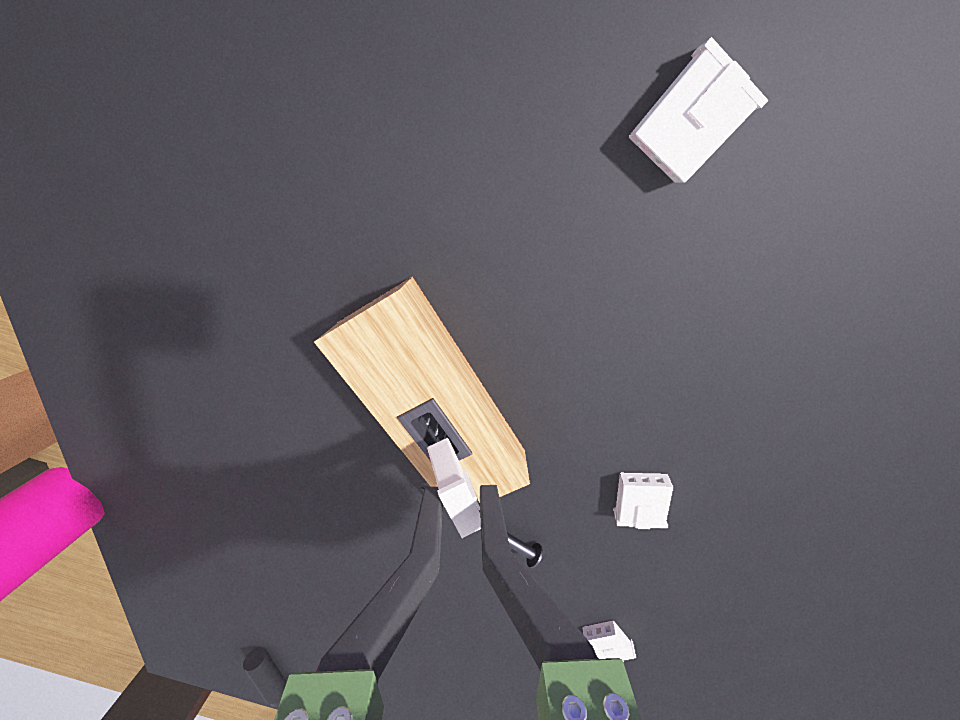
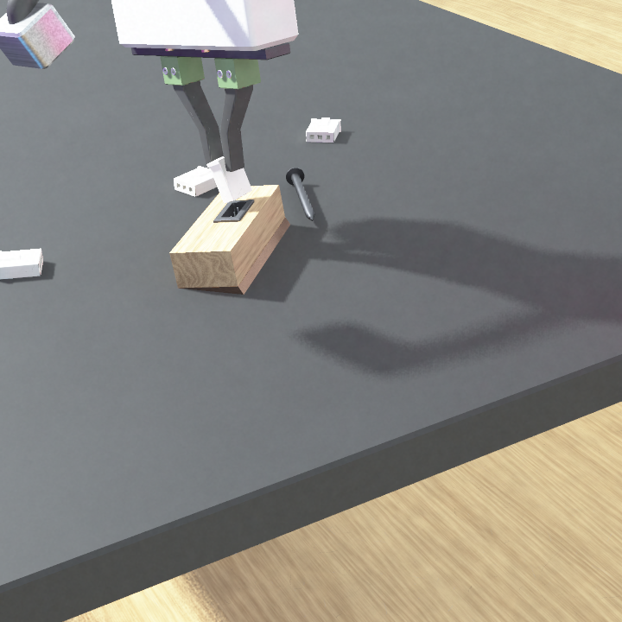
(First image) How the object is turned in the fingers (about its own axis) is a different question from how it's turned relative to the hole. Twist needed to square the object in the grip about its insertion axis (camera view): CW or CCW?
CW
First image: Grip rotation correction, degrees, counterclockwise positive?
-18°
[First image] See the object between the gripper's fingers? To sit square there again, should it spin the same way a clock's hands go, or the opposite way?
It should spin the same way as a clock's hands, by 18°.
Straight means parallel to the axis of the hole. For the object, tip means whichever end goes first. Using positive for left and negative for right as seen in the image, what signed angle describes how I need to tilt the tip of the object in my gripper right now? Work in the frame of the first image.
-18°
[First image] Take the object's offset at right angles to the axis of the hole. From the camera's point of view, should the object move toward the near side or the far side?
Toward the near side.
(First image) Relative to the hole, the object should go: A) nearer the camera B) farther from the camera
A
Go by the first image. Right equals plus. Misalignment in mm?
6 mm
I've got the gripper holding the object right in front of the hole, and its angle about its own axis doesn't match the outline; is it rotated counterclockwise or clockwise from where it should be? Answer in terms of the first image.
It's rotated 12° clockwise from where it should be.
